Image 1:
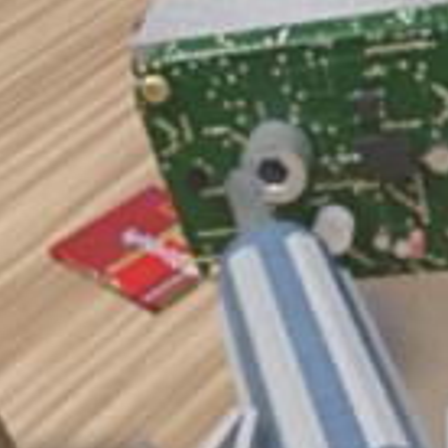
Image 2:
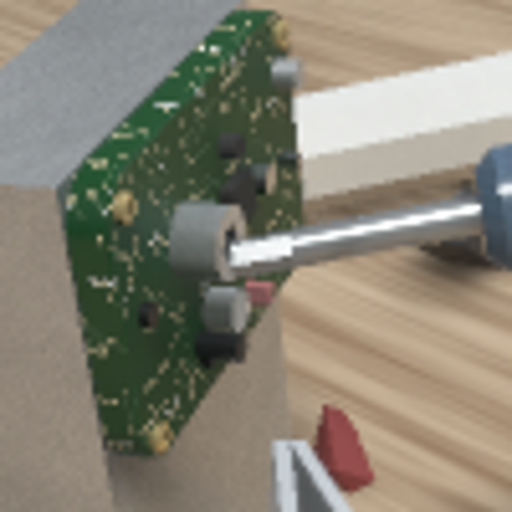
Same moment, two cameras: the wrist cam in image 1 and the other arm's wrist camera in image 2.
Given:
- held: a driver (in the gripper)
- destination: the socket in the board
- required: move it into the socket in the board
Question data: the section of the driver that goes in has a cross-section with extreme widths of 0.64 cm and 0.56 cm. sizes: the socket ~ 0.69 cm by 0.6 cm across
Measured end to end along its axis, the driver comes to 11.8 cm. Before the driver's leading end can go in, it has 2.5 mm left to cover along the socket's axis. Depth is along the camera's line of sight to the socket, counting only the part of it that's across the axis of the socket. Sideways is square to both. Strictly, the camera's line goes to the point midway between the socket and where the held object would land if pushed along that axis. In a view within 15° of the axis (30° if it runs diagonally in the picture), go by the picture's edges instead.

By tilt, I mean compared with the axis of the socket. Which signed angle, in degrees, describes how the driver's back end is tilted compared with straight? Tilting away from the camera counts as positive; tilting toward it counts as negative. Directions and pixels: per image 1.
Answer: -16°
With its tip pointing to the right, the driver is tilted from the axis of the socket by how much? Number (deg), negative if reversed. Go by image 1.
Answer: -15
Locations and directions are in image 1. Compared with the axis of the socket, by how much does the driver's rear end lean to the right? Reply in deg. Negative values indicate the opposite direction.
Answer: 15
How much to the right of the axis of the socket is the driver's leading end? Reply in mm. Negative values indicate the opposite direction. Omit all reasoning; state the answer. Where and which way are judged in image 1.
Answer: -5
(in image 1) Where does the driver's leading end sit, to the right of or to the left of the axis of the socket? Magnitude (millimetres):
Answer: 5 mm left
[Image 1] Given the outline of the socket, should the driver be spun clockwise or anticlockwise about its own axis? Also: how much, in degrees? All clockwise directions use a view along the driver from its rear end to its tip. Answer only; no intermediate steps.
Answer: 10° anticlockwise
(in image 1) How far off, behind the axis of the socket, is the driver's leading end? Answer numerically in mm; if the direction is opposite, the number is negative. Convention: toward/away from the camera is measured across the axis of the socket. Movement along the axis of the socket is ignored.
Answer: 3
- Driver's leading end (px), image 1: [241, 182]
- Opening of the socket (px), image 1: [272, 173]
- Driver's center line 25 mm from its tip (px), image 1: [260, 234]
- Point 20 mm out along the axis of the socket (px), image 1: [253, 231]
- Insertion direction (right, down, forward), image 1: [0.07, -0.68, 0.73]
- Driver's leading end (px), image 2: [232, 259]
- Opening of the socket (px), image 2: [231, 243]
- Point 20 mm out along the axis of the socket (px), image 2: [344, 253]
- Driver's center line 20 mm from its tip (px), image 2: [352, 237]
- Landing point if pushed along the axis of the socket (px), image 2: [218, 258]
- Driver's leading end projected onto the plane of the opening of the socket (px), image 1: [243, 175]
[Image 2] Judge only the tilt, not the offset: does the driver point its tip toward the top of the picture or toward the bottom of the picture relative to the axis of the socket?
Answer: Down
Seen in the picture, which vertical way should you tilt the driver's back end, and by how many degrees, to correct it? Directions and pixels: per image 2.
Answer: Down, 15°
